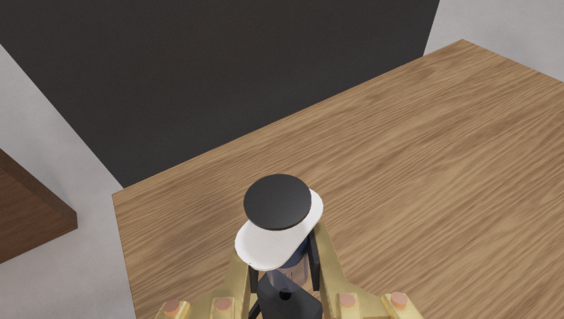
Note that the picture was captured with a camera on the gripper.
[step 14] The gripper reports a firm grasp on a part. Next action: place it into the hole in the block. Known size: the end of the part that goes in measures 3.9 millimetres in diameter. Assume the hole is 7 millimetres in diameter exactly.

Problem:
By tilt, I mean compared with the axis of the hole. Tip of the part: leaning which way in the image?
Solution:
Right

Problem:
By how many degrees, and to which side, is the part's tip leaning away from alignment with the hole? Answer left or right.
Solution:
2 degrees, right

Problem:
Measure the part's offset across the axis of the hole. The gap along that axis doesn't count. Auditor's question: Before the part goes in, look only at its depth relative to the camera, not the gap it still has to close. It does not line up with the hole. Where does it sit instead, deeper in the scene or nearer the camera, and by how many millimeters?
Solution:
Deeper in the scene, 1.0 mm

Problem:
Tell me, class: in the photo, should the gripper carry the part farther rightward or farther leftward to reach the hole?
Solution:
It should carry it farther leftward.
